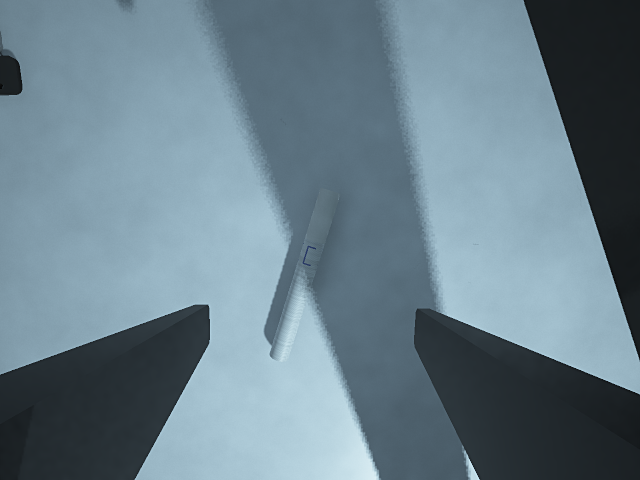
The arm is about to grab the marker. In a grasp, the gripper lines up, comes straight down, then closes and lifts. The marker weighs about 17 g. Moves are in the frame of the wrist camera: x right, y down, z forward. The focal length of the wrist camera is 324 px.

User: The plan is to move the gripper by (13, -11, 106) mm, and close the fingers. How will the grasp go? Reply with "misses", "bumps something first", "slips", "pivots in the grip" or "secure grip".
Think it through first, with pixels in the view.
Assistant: Open fingertips: (271, 274) and (392, 277)
Their height above the table: 6 mm
Way in: clear.
The fingers overlap it by 11 mm from their tips.
Width at the pads: 15 mm
Once gripped, the pads press on it head-on.
Weight: about 17 g
Center of mass: (304, 275), 0 mm horizontally from the middle of where it's gripped
The pads can hold that.
Answer: secure grip

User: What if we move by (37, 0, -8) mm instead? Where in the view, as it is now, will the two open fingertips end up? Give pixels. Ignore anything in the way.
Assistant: (286, 327) and (502, 331)

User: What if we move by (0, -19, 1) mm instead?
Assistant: (210, 283) and (414, 287)

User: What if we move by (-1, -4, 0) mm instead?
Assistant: (207, 314) and (412, 318)

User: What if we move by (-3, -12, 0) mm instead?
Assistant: (202, 298) and (407, 302)

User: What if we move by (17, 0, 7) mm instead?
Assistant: (249, 319) and (444, 322)

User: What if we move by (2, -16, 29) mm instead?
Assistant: (230, 280) and (402, 284)

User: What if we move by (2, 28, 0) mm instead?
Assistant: (214, 382) and (418, 385)

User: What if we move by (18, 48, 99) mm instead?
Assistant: (276, 351) and (400, 353)
